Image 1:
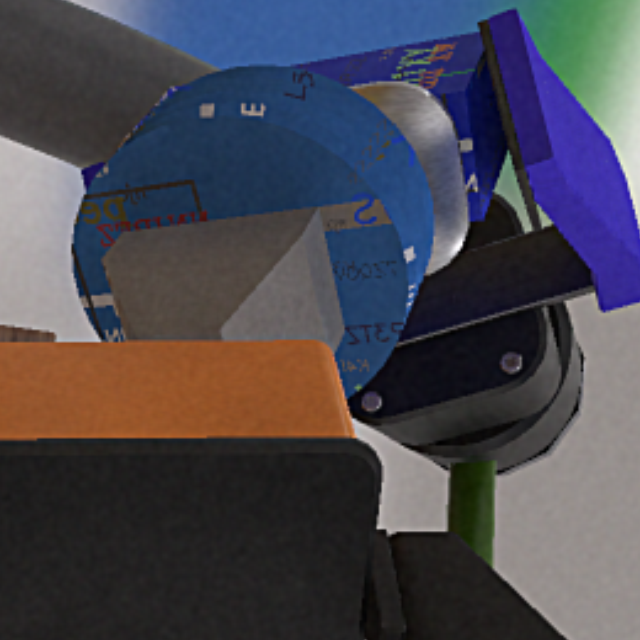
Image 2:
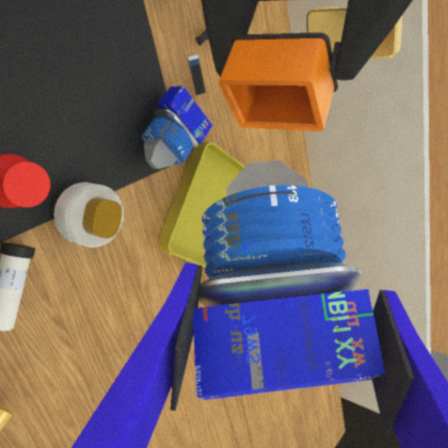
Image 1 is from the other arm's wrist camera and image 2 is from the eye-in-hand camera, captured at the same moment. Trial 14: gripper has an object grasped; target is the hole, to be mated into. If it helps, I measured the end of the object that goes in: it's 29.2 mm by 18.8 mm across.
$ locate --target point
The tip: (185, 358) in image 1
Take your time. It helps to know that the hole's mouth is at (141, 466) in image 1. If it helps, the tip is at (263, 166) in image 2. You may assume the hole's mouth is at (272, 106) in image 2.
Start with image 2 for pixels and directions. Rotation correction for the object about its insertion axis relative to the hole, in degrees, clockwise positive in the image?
-15.5

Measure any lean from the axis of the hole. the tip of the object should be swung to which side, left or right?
right

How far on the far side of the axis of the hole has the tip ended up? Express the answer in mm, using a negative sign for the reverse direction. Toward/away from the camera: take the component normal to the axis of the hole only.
-4.6

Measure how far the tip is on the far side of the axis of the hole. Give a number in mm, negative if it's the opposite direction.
-4.6

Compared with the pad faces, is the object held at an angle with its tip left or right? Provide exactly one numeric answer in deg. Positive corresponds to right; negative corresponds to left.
-12.3

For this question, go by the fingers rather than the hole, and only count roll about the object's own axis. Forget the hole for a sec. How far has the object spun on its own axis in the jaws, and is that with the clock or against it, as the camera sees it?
7.0 degrees against the clock

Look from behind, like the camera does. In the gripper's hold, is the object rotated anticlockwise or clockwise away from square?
It's rotated anticlockwise by 7.0 degrees.

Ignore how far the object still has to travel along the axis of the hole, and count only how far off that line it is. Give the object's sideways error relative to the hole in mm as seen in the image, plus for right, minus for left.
+4.1 mm

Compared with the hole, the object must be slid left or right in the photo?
Left

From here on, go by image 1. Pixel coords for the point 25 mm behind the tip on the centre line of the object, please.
(240, 269)

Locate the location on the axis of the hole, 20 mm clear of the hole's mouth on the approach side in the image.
(141, 383)

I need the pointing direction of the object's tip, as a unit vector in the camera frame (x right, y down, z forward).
[-0.35, 0.63, -0.70]

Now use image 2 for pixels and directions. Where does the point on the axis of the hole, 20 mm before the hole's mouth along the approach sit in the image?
(259, 145)

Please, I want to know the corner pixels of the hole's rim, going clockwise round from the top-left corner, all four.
(227, 86), (304, 87), (315, 125), (244, 122)

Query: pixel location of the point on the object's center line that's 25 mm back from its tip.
(271, 225)

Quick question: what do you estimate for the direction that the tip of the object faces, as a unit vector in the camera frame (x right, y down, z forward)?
[-0.12, -0.92, 0.38]

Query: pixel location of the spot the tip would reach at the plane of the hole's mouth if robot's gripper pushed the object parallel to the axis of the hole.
(283, 103)

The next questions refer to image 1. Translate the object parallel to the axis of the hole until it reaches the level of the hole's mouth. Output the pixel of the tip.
(193, 483)
